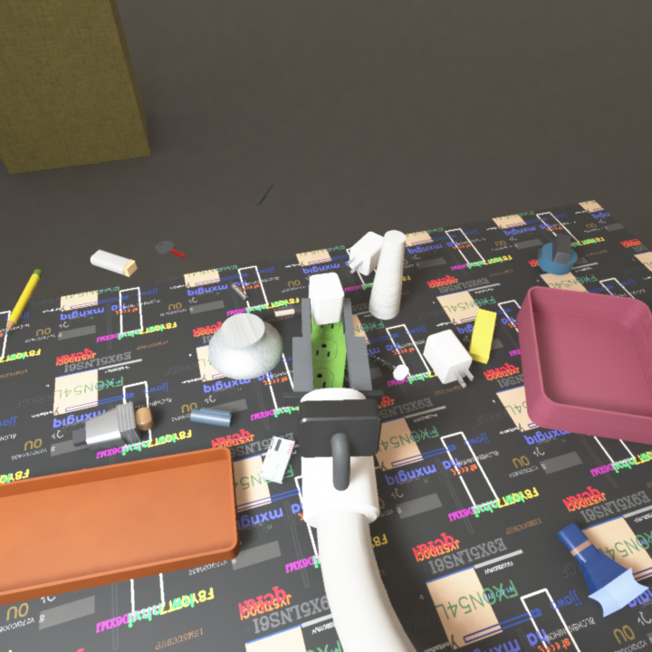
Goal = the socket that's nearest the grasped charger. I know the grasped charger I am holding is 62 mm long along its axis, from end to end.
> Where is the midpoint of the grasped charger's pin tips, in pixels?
[323, 321]
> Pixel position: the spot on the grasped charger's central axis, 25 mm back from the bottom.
[324, 307]
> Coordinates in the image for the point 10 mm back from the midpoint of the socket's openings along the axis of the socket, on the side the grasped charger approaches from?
[327, 316]
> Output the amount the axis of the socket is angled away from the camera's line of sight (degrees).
42°
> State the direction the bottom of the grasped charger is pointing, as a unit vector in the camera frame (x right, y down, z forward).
[-0.06, 0.61, 0.79]
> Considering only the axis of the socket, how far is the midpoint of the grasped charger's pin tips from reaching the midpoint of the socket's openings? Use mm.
1.3 mm
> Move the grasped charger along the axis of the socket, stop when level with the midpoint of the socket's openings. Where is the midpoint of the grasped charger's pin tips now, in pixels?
[323, 321]
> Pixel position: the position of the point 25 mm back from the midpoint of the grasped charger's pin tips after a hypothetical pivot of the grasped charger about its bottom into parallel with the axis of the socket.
[324, 306]
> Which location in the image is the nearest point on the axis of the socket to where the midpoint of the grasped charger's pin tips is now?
[327, 321]
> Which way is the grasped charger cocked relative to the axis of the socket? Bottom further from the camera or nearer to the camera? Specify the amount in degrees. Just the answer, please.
further, 3°
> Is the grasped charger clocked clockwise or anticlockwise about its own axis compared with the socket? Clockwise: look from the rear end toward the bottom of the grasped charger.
anticlockwise
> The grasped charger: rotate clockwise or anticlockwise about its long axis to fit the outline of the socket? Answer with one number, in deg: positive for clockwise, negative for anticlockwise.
20
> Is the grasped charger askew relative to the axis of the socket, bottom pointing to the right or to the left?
left
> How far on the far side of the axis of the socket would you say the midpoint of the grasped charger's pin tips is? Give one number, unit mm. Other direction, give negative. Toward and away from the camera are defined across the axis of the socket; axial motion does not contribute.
0.6
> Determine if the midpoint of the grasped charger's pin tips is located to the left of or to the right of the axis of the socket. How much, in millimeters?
left, 4.5 mm
